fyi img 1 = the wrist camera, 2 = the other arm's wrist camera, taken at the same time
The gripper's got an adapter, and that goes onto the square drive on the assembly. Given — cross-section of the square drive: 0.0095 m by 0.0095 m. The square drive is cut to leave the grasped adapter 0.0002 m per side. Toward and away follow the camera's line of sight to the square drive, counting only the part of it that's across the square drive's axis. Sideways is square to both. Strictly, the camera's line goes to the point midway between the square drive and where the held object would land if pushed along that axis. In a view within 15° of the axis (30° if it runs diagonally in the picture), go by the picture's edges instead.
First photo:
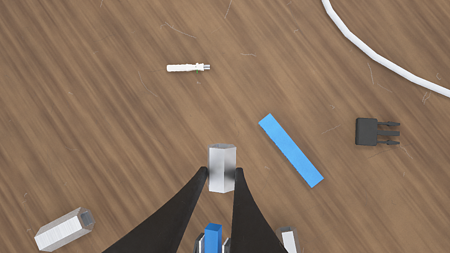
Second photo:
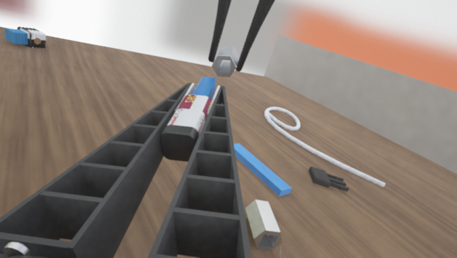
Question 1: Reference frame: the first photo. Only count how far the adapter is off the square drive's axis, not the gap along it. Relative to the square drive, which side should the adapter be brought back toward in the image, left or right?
Left
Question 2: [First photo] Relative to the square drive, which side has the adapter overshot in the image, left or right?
Right
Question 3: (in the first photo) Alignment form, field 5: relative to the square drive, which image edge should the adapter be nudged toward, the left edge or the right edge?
Left edge
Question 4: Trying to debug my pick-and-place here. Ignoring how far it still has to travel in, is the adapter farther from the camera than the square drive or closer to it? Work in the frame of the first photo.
Closer
